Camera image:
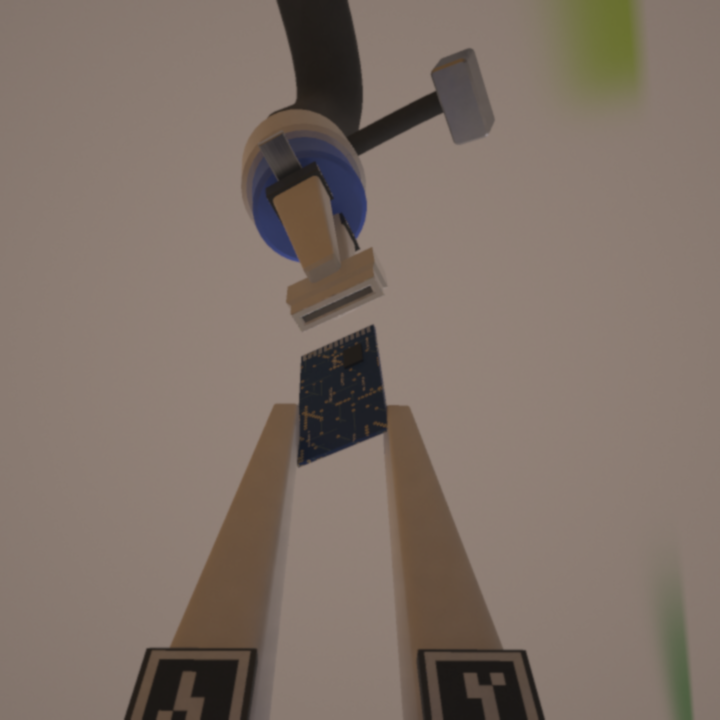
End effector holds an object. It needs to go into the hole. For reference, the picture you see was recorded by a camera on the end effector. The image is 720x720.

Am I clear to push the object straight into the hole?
Yes. It's lined up and straight, so guide it straight in.
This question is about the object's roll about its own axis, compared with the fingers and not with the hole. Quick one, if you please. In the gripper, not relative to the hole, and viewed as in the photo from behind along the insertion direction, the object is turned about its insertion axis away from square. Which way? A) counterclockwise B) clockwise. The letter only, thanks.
A
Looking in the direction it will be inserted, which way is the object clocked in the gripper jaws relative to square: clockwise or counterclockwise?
Counterclockwise
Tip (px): (337, 341)
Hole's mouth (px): (337, 305)
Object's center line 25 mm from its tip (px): (339, 384)
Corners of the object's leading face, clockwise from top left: (301, 356), (373, 323), (375, 327), (303, 359)
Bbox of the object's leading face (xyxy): [301, 323, 375, 359]
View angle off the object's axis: 31.2 deg
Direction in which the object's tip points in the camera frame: [-0.05, -0.54, 0.84]
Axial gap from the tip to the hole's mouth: 27 mm
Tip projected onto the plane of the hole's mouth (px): (336, 304)
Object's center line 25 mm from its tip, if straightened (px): (339, 384)
